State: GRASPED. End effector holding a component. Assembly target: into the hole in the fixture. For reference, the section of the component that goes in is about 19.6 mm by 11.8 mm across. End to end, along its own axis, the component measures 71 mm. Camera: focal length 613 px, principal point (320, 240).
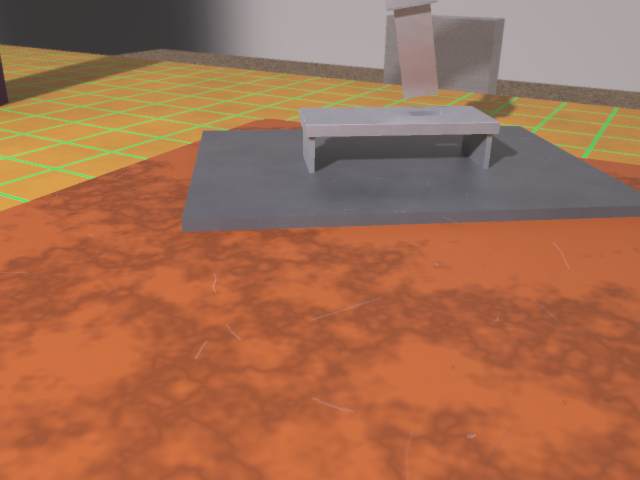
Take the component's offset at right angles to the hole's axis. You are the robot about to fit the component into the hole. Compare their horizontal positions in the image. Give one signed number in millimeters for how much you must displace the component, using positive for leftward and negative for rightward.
-4.0 mm

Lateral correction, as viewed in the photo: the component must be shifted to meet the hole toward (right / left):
Right

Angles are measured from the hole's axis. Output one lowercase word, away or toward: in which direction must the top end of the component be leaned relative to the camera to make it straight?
away

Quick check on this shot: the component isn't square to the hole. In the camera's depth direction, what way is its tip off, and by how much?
Away from the camera, 3°

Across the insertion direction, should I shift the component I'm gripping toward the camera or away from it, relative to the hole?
I should shift it toward the camera.

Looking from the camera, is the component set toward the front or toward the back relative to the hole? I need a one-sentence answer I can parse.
It is set toward the back.

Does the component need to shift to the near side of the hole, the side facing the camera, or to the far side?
near

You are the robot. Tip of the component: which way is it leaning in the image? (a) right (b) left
a
